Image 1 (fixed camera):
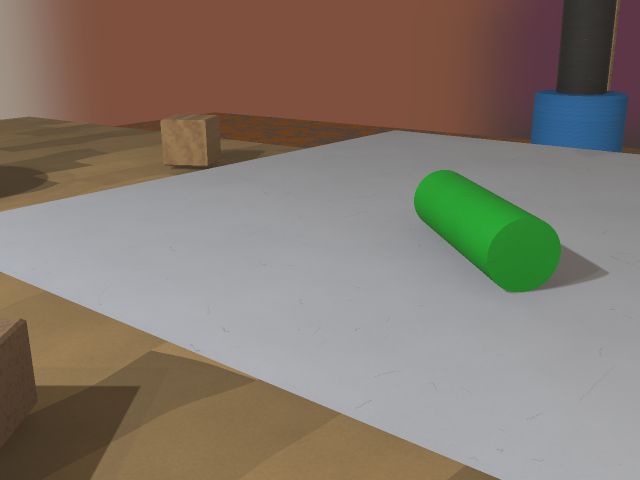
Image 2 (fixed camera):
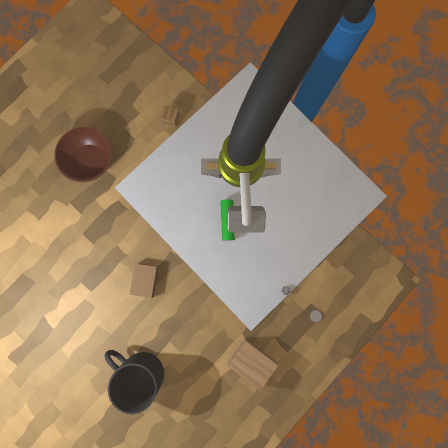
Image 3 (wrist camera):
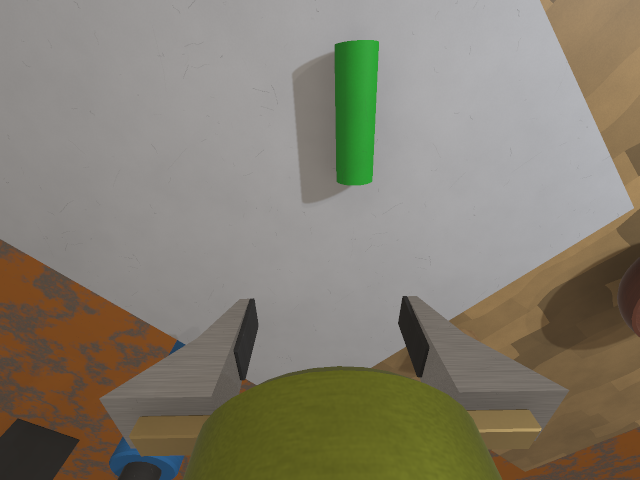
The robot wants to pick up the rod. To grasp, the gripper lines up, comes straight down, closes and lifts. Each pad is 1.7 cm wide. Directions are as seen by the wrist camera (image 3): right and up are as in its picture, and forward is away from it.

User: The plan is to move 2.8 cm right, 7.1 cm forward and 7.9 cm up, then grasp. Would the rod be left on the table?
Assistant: No

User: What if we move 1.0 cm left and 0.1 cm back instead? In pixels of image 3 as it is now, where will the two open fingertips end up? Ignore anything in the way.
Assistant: (234, 312) and (378, 310)

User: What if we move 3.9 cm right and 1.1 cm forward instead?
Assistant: (340, 306) and (472, 304)
